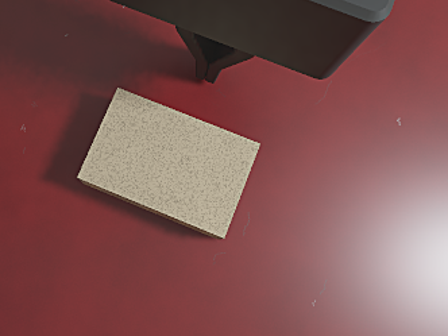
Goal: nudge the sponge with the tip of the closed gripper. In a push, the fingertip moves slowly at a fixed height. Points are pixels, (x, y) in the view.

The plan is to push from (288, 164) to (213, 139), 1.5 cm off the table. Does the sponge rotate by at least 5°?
Yes.
